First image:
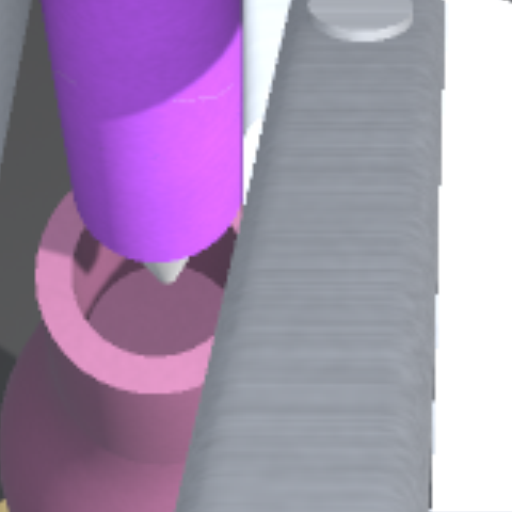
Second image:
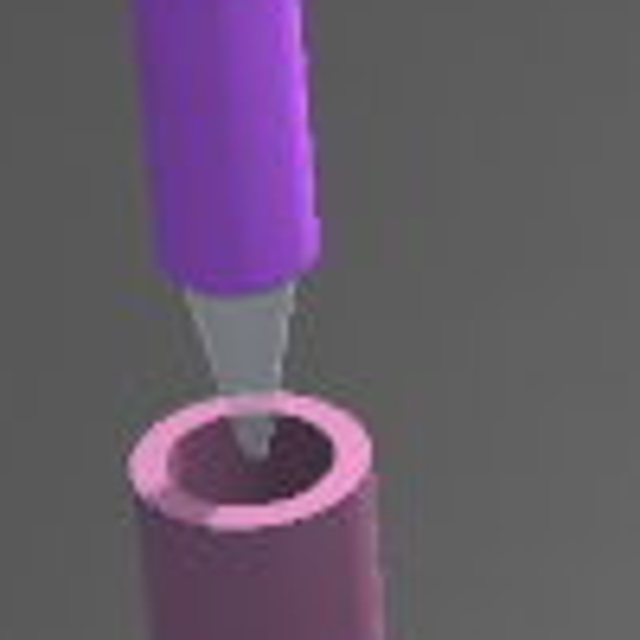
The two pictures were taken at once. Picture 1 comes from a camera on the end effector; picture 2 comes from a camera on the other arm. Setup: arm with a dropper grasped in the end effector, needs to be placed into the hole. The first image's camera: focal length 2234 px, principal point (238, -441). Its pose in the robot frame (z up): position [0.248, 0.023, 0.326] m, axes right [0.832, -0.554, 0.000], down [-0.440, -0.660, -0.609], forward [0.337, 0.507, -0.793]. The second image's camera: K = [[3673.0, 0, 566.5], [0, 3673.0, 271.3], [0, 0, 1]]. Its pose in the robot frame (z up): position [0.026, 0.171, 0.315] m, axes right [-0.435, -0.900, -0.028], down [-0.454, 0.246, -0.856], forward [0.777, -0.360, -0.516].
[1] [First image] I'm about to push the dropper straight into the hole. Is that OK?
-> Yes. It's lined up and straight, so guide it straight in.
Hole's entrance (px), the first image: (158, 269)
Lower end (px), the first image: (166, 271)
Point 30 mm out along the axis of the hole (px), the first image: (146, 127)
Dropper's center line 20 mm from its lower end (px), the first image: (158, 180)
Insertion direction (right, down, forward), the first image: [0.00, 0.61, 0.79]
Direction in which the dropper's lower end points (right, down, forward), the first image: [0.01, 0.61, 0.79]
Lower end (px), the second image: (255, 452)
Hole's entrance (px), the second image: (250, 458)
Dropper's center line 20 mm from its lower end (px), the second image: (237, 257)
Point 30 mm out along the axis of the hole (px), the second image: (224, 159)
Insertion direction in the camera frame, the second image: [0.03, 0.86, 0.52]
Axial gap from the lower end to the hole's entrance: 0.2 mm
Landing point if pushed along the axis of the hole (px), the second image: (255, 453)
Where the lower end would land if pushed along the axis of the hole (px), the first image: (166, 271)
